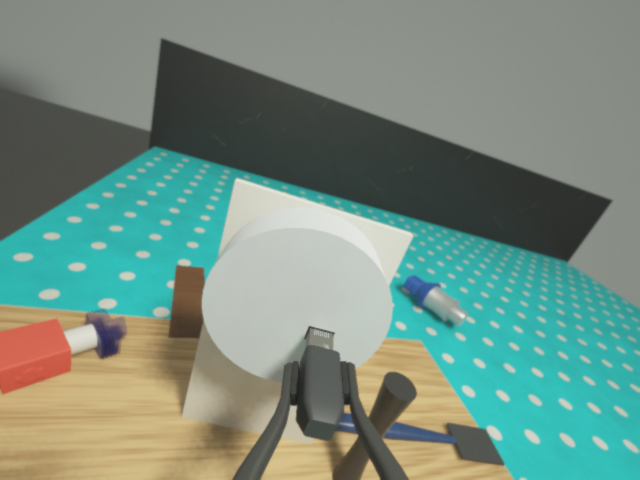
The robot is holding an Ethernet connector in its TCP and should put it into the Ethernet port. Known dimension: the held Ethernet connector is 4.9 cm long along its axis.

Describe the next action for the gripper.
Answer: It's lined up and straight, so slide it straight in.
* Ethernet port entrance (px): (319,335)
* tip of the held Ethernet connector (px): (319,335)
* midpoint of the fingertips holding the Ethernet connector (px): (319,366)
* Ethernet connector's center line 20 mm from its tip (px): (319,367)
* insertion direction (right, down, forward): [0.00, -0.41, 0.91]
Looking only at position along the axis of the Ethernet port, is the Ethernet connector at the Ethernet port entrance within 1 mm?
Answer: yes
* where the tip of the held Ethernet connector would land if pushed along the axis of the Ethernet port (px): (319,335)
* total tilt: 0.5°
